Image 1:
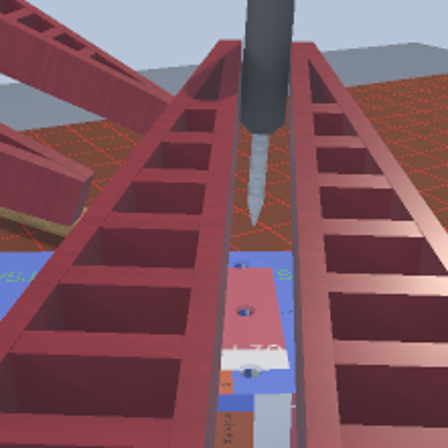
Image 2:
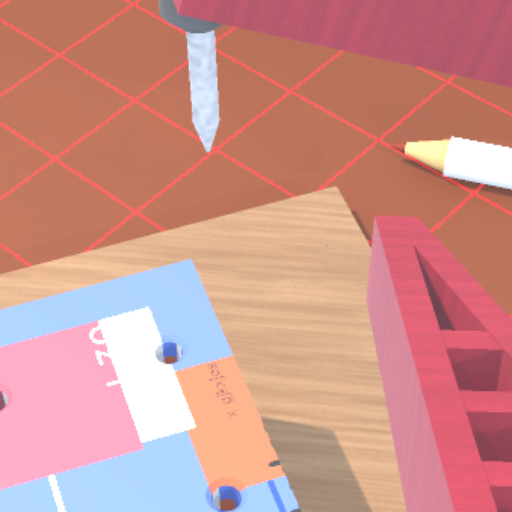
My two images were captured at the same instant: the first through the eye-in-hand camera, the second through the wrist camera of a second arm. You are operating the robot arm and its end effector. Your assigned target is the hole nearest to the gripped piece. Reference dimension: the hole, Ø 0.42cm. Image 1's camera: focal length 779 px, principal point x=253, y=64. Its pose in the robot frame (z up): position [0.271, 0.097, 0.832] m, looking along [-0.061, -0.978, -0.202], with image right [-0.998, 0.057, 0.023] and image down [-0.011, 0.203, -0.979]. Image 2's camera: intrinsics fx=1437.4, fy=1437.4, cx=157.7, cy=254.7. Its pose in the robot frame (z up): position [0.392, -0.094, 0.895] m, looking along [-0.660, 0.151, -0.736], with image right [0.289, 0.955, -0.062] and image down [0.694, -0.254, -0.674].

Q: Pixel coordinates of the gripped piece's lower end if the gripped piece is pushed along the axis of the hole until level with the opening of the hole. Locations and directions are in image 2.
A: x=217, y=339
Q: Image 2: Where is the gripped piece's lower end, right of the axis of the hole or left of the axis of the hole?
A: Right
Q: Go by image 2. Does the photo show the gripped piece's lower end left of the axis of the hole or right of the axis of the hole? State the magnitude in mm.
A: Right, 7 mm
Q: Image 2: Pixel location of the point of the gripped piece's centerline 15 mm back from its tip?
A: x=202, y=57
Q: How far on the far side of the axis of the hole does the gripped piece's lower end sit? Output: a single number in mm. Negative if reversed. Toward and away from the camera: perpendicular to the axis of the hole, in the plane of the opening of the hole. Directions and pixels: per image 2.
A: 1
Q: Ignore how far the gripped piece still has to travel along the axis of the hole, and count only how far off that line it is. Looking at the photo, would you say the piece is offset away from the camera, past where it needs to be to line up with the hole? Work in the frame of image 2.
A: Yes
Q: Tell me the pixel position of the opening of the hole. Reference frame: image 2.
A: x=168, y=349
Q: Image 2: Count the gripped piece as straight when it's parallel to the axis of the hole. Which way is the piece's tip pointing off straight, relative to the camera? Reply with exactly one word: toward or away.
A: toward
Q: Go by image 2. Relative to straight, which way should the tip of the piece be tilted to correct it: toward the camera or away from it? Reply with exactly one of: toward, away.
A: away
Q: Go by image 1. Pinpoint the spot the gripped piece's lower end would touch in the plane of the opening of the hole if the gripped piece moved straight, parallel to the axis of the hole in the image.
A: x=249, y=390
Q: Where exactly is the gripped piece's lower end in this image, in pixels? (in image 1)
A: x=253, y=225
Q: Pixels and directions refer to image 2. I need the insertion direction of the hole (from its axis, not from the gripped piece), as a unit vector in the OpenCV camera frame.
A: [0.06, 0.67, 0.74]
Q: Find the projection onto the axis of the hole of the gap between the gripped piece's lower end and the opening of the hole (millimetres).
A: 39 mm
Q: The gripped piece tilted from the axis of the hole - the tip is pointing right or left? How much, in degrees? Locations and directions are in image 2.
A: Right, 1°
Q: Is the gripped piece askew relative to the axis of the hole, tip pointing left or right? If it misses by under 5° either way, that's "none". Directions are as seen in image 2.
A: none
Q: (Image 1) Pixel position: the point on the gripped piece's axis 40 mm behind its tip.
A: x=268, y=37
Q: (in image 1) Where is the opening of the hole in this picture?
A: x=250, y=370
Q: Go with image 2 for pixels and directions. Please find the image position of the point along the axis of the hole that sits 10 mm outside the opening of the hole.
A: x=164, y=306
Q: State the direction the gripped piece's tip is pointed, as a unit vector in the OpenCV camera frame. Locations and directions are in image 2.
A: [0.07, 0.71, 0.70]
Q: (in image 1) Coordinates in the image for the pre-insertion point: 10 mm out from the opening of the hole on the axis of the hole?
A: x=251, y=331
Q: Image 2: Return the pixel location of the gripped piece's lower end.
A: x=208, y=150
